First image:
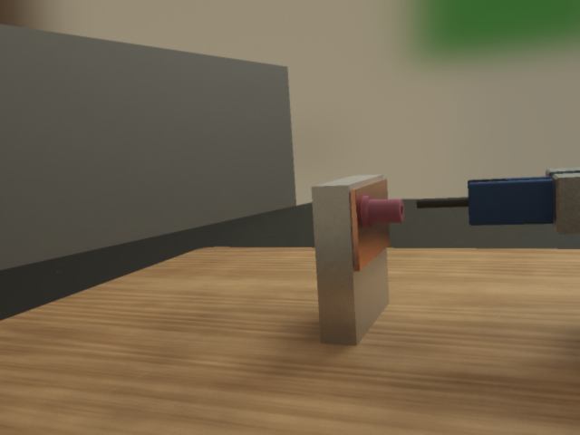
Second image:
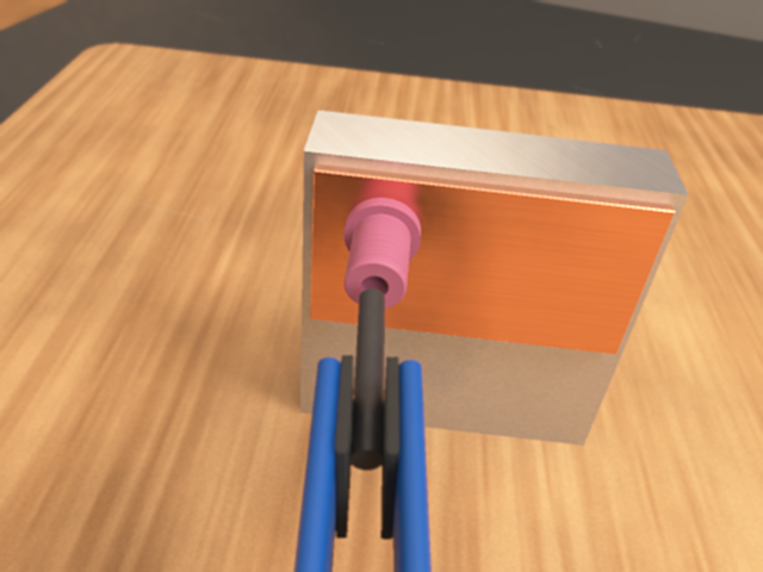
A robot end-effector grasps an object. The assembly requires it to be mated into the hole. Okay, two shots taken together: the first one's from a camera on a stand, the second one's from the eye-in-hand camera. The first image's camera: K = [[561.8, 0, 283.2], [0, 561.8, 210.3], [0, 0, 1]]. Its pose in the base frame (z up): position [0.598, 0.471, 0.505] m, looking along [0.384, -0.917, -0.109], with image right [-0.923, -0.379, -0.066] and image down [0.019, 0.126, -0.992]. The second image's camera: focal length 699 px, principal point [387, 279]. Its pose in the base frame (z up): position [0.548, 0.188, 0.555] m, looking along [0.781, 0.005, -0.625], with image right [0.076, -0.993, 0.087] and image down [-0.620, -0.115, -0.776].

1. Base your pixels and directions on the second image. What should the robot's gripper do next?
Tilt the object's tail end 4.1 deg left, pivoting on its leading end. Shift the object 3.4 mm farther from the camera. Then slide it straight in.
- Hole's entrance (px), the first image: [401, 210]
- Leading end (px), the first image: [417, 203]
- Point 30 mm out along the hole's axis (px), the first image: [464, 209]
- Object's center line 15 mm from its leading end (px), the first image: [448, 202]
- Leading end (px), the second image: [372, 298]
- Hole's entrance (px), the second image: [375, 286]
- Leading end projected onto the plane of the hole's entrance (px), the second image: [375, 272]
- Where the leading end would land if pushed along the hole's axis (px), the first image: [401, 204]
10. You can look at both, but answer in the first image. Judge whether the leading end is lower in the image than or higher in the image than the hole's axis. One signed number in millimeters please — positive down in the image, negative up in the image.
-3.4
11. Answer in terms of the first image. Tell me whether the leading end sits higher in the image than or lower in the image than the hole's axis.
Higher
